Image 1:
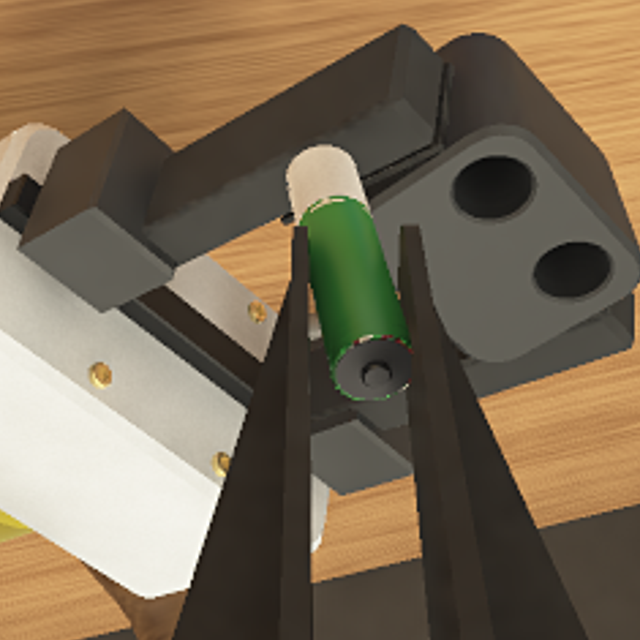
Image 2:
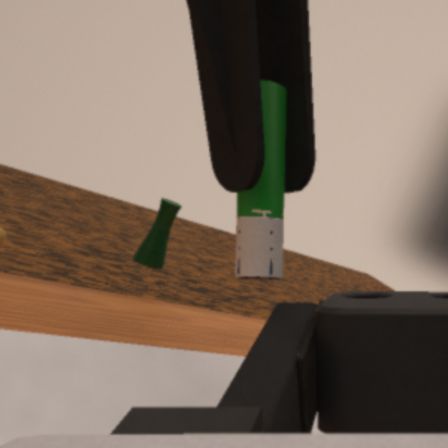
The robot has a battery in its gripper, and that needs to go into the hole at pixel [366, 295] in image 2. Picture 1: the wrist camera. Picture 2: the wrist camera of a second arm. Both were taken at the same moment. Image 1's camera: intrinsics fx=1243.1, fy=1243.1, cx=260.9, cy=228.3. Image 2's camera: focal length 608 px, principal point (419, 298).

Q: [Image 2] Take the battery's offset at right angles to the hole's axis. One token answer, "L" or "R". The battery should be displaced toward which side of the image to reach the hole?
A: R
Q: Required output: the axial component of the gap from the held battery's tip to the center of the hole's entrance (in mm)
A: 5.6
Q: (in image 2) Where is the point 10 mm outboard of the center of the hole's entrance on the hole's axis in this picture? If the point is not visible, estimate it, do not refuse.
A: (366, 256)
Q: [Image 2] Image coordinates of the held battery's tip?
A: (259, 279)
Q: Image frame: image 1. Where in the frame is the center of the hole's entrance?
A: (493, 190)
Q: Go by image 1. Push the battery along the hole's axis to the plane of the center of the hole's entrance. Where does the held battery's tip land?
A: (319, 153)
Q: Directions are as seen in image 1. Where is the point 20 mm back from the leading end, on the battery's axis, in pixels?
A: (342, 253)
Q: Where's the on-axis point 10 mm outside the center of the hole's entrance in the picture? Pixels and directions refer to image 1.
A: (503, 230)
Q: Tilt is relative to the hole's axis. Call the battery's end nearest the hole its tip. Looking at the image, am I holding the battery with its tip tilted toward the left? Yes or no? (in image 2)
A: Yes
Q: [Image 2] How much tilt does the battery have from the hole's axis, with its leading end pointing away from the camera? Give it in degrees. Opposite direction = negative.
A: -7.0
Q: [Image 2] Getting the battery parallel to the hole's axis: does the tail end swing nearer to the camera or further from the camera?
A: nearer
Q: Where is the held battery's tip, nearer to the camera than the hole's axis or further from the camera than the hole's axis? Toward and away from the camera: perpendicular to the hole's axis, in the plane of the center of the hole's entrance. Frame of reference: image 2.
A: nearer
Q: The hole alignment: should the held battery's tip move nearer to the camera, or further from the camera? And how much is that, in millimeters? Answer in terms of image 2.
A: 11.8 mm further
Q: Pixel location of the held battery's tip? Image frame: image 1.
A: (320, 174)
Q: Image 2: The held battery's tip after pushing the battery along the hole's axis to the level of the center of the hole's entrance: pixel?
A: (259, 303)
